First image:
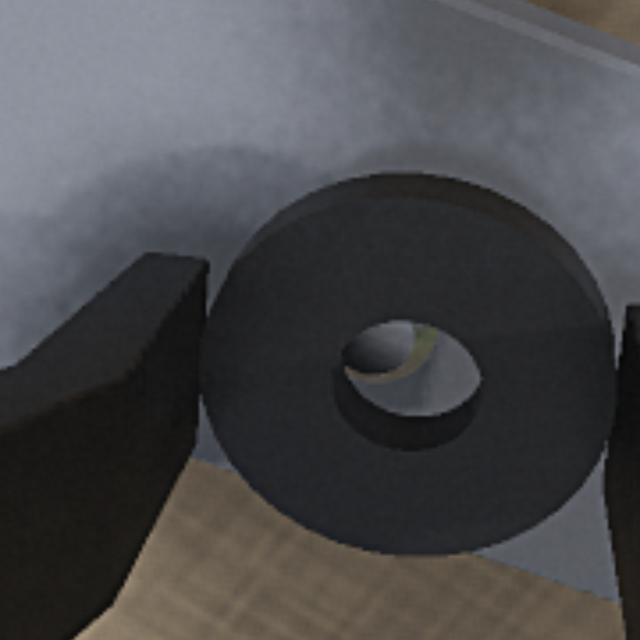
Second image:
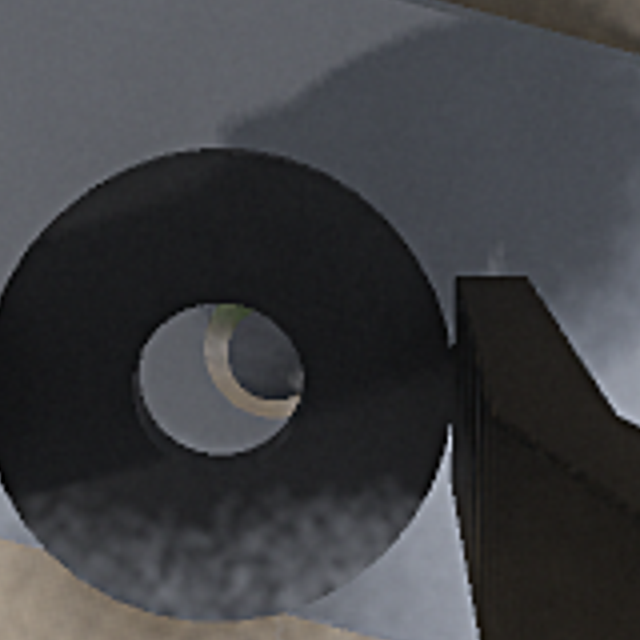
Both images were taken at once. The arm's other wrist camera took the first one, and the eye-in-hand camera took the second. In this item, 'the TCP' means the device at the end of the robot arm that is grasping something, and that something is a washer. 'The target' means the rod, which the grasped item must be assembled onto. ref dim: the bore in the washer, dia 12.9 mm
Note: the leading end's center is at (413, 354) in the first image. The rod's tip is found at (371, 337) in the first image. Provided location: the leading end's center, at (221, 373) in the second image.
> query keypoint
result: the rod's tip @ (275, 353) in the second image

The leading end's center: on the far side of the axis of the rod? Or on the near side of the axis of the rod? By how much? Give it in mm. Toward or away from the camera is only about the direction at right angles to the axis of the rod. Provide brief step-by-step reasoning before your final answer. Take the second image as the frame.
The second image: leading end at (221, 373), rod at (275, 353)
The first image: leading end at (413, 354), rod at (371, 337)
Let g be the gap along the axis, d the offset away from the second image's camera, and s the offset to the right in the second image
s ≈ -3.9 mm
In the second image it looks 2.0 mm out along the axis: 0.26 g + 0.96 d + 0.06 s = 2.0
In the first image it looks 0.7 mm out along the axis: 0.49 g - 0.87 d - 0.07 s = 0.7
Solving: g = 3.4 mm, d = 1.4 mm
So: Far side, 1.4 mm

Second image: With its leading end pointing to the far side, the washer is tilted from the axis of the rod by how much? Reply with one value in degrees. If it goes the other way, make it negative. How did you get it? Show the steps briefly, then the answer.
If it were straight, the washer would be seen about 16° from end-on
It's seen about 13° from end-on
Its rear end leans 16 - 13 = 3° to the near side, so its leading end points to the far side
So: 3
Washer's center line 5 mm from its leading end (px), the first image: (407, 386)
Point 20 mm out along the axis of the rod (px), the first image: (343, 463)
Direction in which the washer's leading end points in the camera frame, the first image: [0.05, -0.36, 0.93]
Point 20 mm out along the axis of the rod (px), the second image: (264, 430)
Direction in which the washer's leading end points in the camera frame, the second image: [-0.04, -0.03, 1.00]
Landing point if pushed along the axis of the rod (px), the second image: (224, 361)
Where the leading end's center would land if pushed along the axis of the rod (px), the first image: (416, 335)
